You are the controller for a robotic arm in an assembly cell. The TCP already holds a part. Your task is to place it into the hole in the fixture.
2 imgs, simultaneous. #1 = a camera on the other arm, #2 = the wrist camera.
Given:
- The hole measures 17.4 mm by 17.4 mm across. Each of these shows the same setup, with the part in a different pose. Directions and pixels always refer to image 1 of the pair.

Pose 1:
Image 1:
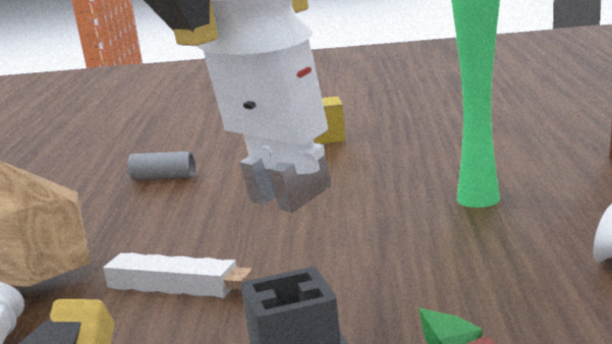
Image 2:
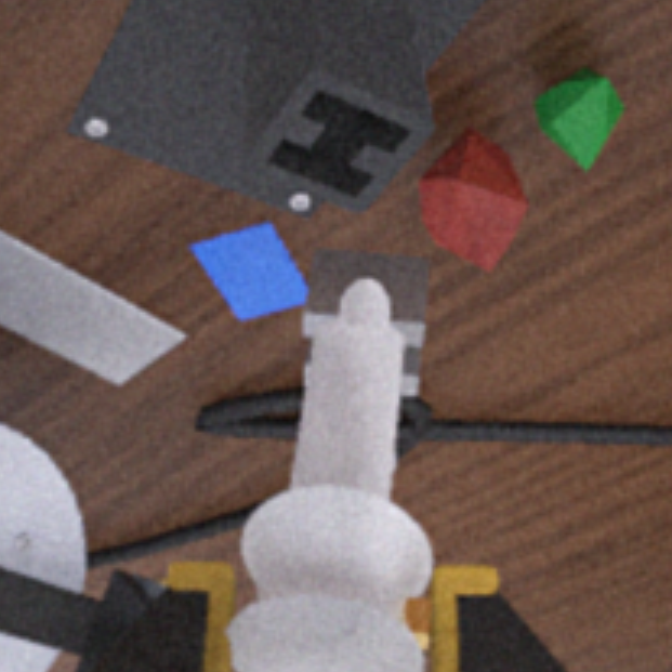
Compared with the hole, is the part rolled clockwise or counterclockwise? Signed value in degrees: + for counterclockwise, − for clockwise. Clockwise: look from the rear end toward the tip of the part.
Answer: +30

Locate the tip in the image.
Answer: [291, 194]

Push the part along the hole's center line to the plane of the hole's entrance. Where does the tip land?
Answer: [302, 288]

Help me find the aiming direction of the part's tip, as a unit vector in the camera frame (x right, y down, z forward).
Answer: [0.18, 0.84, 0.52]

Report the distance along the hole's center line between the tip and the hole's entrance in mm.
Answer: 29.2 mm

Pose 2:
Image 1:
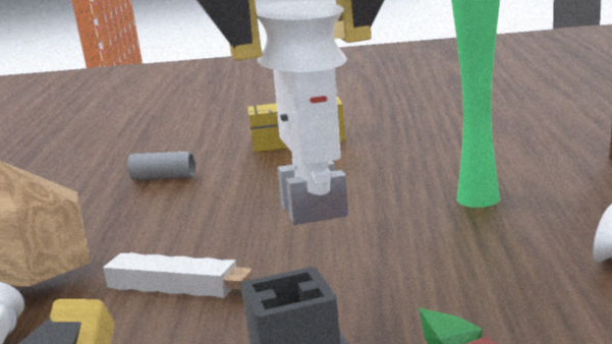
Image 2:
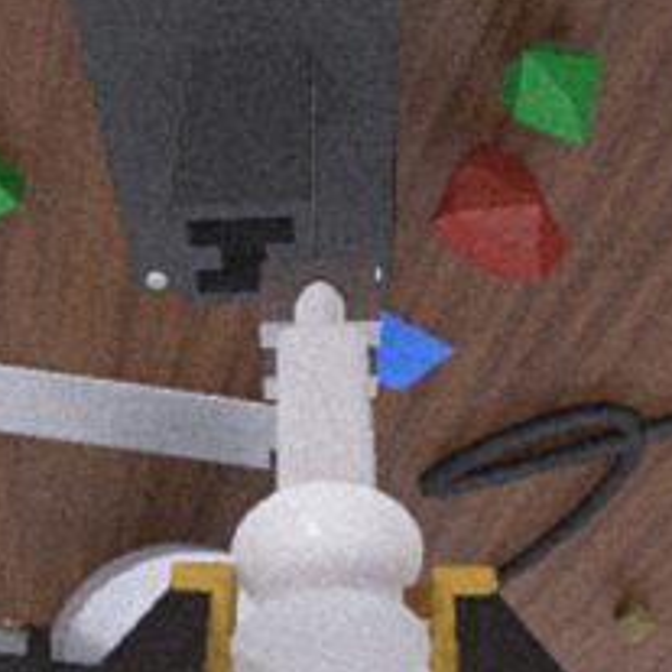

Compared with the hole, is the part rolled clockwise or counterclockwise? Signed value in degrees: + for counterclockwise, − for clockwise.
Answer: -2

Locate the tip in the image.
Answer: [314, 211]

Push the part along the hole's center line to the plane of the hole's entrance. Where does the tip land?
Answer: [320, 268]

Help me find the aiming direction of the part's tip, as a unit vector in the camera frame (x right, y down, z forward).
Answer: [0.06, 0.91, 0.41]

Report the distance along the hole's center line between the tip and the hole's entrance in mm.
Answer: 18.7 mm
